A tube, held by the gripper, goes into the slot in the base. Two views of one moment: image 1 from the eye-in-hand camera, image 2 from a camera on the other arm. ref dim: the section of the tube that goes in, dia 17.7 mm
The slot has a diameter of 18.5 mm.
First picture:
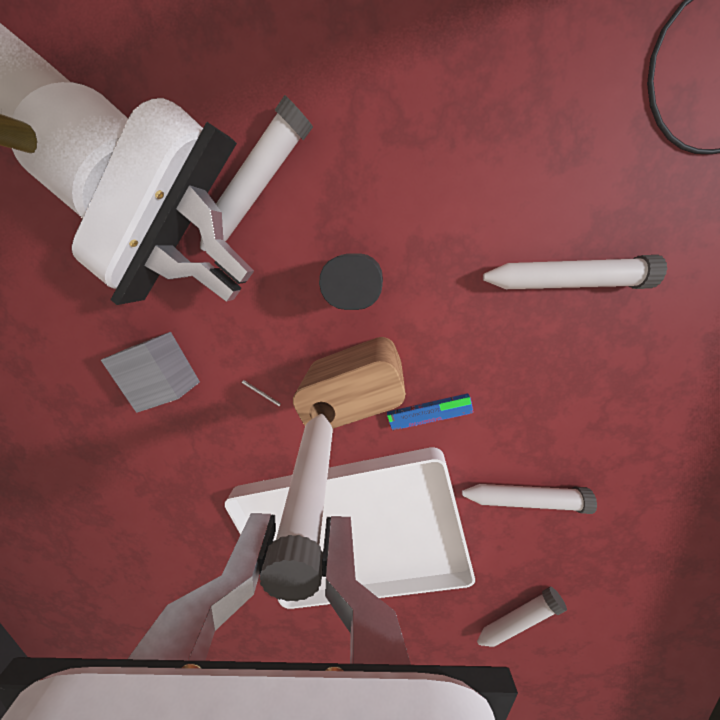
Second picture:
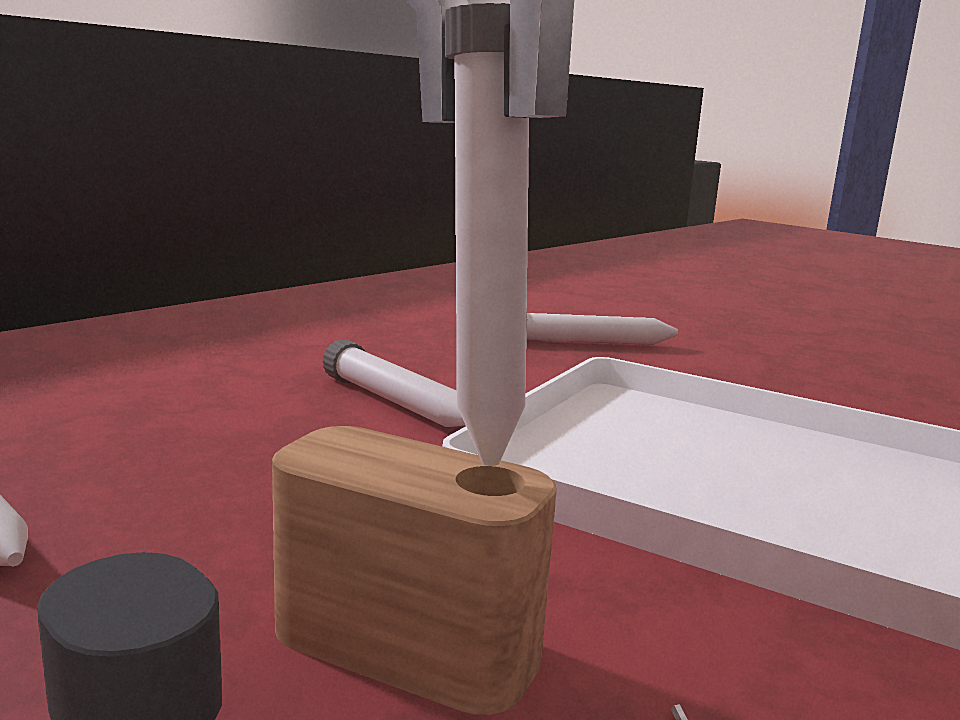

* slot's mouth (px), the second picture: (490, 480)
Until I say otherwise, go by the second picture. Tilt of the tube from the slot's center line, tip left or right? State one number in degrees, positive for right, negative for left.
3.3
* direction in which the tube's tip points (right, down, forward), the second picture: [0.00, 0.97, 0.22]
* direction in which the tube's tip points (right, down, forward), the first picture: [-0.02, -0.37, 0.93]
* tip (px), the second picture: (490, 463)
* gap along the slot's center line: 5 mm
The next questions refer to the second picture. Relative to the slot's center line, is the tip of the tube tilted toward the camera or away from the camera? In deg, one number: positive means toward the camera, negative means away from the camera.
3.8
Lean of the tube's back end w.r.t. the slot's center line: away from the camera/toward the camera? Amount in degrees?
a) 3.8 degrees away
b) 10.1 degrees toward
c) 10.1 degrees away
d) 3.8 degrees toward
a
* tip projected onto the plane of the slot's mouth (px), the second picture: (489, 480)
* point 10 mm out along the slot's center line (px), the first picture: (319, 421)
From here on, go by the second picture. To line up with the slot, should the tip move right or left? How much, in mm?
0 mm
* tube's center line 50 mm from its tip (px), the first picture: (311, 466)
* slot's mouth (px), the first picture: (322, 413)
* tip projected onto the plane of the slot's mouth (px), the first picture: (322, 413)
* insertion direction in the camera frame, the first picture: [0.07, -0.36, 0.93]
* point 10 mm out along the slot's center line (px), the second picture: (492, 445)
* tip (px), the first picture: (321, 416)
